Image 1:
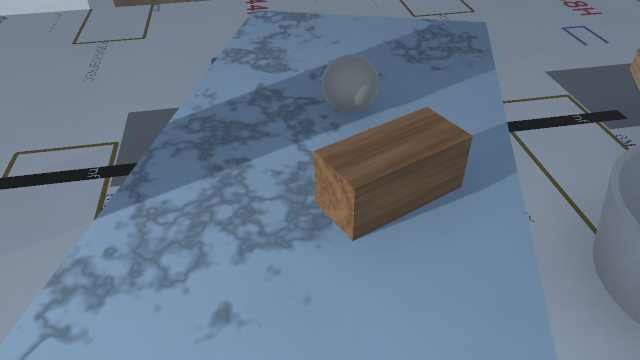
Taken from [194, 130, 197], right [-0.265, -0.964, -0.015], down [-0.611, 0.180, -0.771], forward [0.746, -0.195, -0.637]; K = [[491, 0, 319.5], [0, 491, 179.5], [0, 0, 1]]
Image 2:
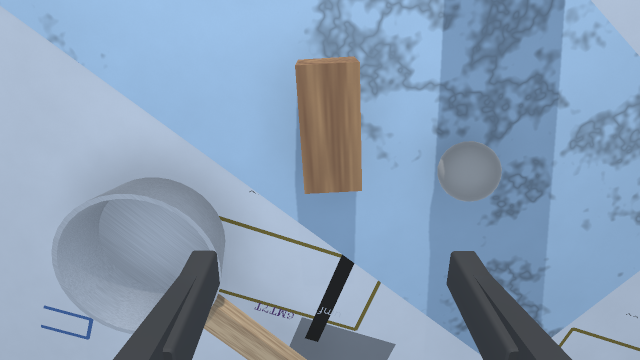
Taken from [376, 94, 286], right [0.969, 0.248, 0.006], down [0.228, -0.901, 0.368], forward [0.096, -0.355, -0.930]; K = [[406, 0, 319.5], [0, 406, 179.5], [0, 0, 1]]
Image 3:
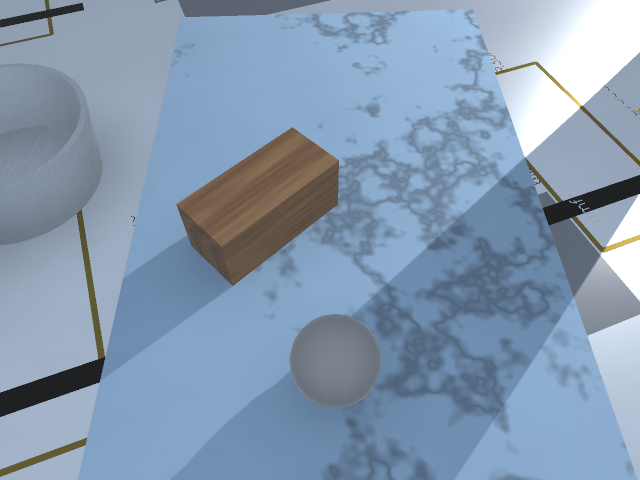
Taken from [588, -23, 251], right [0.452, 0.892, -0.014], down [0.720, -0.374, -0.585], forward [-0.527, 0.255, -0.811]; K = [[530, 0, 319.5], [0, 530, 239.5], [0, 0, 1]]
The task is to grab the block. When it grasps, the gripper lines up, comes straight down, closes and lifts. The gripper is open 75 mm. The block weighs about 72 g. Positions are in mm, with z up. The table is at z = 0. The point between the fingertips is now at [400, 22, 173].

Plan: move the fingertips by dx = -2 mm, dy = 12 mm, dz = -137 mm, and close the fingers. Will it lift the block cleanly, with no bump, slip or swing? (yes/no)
yes
